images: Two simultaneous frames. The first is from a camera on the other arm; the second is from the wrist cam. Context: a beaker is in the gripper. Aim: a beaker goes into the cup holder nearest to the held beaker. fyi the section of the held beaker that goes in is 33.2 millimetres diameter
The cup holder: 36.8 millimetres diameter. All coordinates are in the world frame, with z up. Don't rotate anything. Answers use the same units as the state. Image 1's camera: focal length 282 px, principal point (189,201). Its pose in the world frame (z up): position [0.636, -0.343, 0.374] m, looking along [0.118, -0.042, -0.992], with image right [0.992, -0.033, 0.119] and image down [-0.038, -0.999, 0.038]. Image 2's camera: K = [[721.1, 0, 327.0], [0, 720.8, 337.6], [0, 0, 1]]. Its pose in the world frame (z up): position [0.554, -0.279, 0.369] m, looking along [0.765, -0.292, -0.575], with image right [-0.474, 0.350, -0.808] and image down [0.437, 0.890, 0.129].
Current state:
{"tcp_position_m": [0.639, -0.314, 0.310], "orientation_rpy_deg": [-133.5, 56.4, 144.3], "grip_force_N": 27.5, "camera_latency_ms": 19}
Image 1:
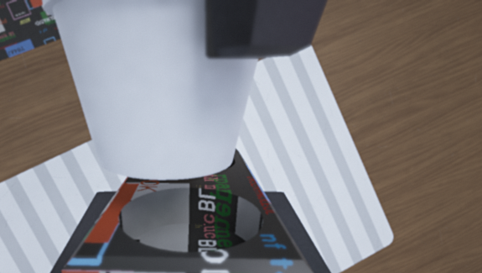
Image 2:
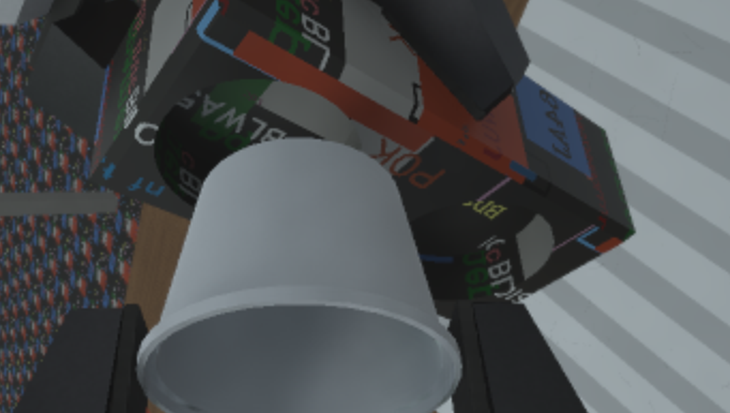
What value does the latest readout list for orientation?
[-133.5, 56.4, 144.3]
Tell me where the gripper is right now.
[0.639, -0.314, 0.310]
